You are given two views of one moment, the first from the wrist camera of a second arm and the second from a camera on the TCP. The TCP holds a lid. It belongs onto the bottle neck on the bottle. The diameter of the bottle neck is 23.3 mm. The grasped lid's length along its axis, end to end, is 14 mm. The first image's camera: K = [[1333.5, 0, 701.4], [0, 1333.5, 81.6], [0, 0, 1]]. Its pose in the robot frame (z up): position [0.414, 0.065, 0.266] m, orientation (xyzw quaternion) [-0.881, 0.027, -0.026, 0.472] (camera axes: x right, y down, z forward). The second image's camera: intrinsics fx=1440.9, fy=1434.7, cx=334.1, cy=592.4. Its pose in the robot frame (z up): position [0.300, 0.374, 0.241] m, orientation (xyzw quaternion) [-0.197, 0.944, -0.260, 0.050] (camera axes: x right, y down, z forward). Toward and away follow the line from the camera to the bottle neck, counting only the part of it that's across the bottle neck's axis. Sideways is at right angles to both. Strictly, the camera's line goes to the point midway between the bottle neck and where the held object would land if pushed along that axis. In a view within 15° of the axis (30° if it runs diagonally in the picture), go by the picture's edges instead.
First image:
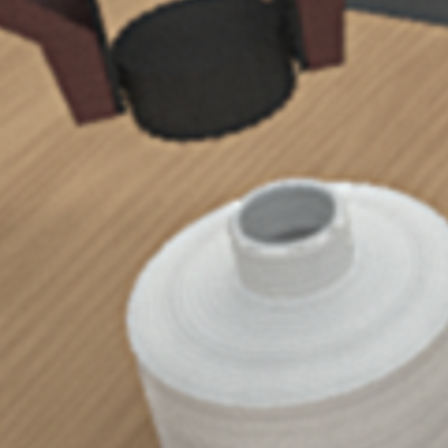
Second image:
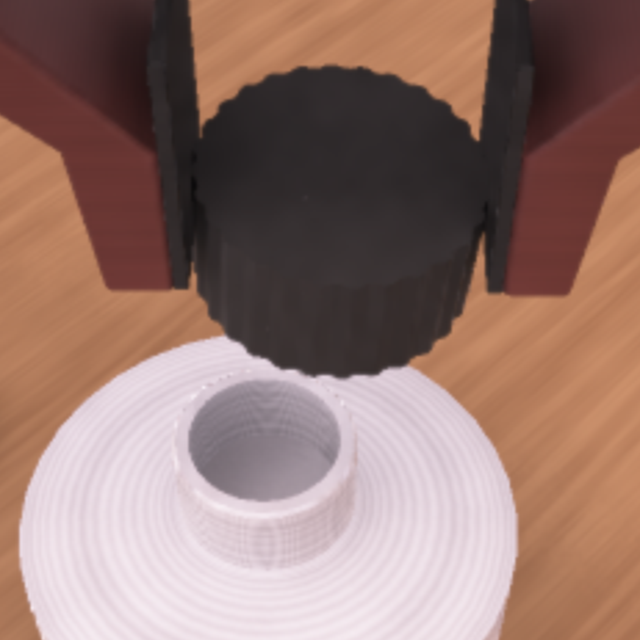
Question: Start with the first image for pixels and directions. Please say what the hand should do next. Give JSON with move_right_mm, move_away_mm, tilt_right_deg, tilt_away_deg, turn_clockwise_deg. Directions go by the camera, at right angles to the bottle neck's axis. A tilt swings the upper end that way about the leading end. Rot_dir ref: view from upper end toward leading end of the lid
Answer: {"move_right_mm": 8.2, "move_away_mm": 0.7, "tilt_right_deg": 4, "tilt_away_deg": -2, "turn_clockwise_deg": 0}
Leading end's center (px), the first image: (216, 96)
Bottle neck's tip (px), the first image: (287, 213)
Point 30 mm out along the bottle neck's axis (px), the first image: (262, 88)
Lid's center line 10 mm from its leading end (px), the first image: (202, 50)
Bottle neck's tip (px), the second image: (264, 438)
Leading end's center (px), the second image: (332, 267)
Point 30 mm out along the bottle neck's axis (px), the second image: (254, 270)
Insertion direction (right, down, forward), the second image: [-0.01, 0.51, 0.86]
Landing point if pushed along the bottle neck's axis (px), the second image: (330, 439)
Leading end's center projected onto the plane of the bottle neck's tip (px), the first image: (244, 224)
